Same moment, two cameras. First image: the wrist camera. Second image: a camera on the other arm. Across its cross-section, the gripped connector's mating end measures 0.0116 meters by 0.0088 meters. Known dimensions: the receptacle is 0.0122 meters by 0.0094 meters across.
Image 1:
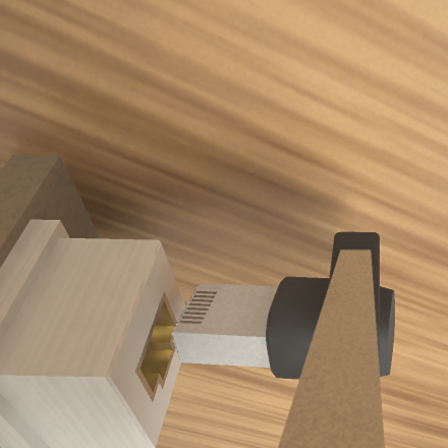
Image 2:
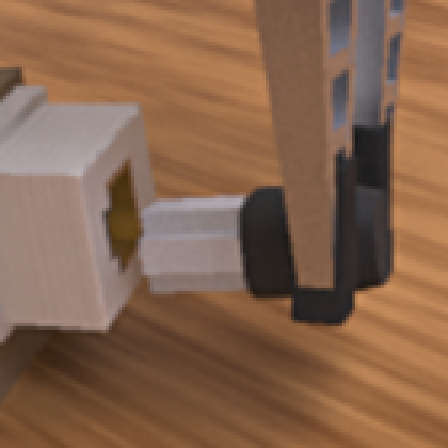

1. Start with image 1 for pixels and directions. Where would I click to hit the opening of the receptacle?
(158, 345)
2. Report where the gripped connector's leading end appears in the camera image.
(189, 321)
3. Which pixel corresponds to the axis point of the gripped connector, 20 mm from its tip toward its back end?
(309, 327)
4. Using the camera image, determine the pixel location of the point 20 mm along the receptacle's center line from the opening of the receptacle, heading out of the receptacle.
(285, 348)
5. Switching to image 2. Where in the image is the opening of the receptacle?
(125, 215)
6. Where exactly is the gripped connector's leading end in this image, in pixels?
(152, 246)
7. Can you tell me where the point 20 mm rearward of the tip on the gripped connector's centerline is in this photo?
(289, 241)
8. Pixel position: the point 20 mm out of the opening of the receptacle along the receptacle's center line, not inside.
(260, 221)
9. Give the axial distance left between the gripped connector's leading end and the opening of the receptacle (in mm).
3.6
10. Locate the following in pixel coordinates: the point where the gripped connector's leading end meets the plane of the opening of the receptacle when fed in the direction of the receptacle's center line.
(129, 245)
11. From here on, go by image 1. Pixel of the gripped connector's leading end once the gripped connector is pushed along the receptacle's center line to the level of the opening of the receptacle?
(167, 321)
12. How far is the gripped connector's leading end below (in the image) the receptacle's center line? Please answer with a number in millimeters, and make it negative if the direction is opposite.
-3.9
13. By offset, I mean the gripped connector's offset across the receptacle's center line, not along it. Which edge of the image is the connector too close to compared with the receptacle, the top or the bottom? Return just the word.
top
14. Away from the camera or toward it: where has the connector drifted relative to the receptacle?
Away from it
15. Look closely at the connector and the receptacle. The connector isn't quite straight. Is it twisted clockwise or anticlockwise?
clockwise
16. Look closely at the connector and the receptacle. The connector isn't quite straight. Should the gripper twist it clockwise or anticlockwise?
anticlockwise
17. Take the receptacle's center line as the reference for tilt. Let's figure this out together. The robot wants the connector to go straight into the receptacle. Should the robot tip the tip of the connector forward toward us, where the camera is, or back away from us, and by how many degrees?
Forward toward us, 4 degrees.
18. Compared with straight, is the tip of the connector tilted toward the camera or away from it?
The tip is tilted 4° away from the camera.
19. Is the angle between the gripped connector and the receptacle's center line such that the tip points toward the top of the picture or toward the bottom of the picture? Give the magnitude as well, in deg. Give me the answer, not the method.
2° up
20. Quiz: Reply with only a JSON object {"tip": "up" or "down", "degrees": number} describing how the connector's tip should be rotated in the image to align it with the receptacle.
{"tip": "down", "degrees": 2}
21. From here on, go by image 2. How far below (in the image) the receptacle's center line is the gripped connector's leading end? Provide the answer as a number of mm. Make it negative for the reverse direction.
+4.2
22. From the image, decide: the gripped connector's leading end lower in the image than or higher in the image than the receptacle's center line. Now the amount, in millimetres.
4.2 mm lower
